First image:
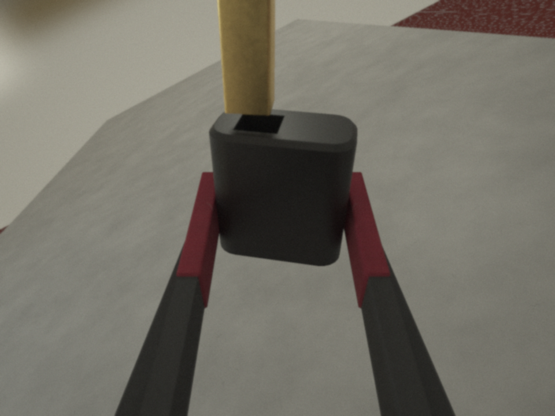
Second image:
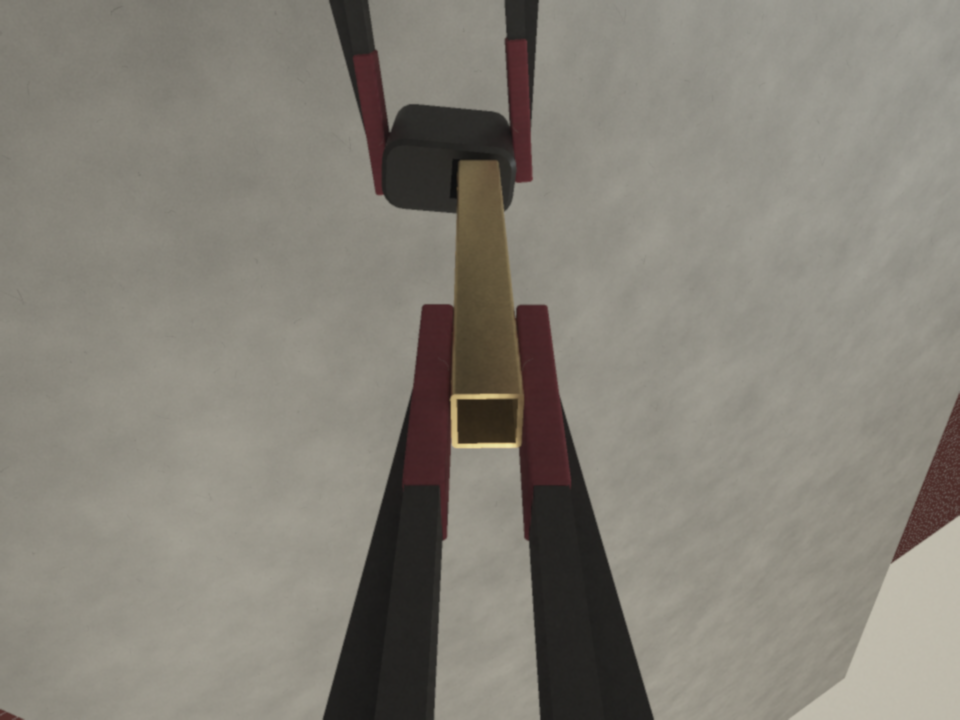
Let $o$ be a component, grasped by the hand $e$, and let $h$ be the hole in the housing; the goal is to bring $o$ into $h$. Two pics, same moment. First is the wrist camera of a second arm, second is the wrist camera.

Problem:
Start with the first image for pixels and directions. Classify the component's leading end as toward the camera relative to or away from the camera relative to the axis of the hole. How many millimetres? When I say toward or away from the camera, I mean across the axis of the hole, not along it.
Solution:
toward, 1.4 mm
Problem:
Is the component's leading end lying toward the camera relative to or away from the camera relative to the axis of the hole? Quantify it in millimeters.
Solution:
toward, 1.4 mm
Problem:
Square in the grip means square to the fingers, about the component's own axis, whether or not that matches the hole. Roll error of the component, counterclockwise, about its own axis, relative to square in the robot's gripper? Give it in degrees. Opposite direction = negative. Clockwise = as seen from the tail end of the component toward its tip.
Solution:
0
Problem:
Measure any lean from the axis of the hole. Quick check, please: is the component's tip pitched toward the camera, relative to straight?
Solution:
Yes
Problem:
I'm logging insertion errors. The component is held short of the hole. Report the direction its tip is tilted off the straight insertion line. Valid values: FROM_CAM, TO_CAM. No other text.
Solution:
TO_CAM
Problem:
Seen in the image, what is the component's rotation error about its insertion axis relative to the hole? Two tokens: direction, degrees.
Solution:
anticlockwise 5
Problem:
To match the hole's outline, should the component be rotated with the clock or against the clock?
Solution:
with
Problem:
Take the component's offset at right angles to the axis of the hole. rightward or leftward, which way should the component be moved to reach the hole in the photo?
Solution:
rightward
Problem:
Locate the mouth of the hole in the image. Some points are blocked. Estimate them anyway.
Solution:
(259, 122)
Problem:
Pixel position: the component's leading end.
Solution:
(250, 106)
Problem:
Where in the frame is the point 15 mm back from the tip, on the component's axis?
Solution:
(248, 34)
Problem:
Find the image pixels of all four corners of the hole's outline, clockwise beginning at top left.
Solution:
(243, 112), (284, 115), (277, 134), (232, 129)
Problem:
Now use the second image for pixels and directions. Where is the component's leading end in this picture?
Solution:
(478, 180)
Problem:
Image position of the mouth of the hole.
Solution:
(471, 180)
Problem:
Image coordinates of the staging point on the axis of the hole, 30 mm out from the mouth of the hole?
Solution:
(471, 227)
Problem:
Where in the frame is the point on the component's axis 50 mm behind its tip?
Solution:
(481, 280)
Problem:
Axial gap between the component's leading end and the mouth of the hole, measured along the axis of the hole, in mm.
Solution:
4.7 mm
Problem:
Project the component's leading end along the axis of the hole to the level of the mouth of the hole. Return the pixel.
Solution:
(478, 174)
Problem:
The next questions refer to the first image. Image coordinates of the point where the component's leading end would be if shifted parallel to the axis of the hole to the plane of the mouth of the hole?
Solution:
(251, 125)
